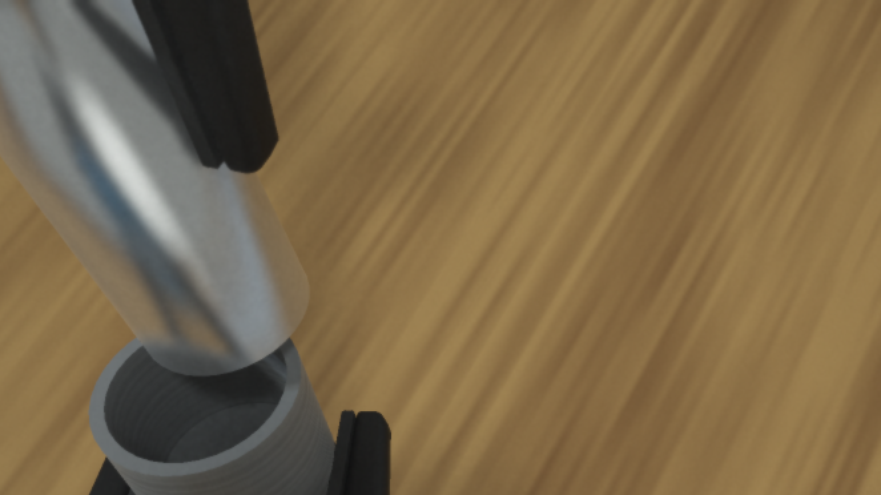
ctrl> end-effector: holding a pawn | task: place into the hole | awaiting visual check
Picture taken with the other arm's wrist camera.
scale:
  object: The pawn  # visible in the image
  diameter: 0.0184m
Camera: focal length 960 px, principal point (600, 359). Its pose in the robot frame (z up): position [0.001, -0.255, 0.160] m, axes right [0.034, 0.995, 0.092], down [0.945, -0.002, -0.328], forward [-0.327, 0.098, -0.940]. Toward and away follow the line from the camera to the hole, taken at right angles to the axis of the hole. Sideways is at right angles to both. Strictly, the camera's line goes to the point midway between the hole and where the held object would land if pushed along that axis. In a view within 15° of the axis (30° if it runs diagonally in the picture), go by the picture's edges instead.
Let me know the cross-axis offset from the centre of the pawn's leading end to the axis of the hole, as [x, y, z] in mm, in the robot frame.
[7.0, -3.3, 2.1]
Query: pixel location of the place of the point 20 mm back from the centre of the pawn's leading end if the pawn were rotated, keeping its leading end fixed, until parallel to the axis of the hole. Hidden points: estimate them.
(161, 171)
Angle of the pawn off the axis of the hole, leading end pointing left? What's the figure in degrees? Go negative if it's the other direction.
-4
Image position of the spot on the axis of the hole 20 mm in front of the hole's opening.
(123, 259)
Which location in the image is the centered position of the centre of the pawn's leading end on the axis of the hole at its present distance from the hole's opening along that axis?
(183, 364)
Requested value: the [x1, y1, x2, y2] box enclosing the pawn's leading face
[148, 253, 306, 374]
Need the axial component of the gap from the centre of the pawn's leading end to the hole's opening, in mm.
4.0
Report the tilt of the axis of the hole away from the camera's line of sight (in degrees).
42
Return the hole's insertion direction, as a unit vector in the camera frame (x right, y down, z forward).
[0.01, 0.61, 0.79]
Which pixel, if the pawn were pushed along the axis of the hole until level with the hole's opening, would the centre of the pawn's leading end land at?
(239, 334)
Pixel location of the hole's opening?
(196, 387)
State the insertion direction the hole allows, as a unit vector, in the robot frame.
[0.32, 0.08, -0.94]
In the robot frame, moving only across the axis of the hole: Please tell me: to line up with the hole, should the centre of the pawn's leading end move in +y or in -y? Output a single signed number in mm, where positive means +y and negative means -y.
-3.3
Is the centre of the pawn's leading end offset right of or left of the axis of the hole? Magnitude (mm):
6.5 mm right
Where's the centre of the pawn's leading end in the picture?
(228, 310)
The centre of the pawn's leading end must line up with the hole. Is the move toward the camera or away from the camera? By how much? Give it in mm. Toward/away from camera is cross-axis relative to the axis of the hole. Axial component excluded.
4.7 mm toward
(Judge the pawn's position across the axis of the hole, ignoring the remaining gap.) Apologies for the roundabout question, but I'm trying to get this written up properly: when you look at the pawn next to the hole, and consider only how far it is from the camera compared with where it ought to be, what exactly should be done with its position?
Move it closer to the camera
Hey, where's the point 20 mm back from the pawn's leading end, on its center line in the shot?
(145, 174)
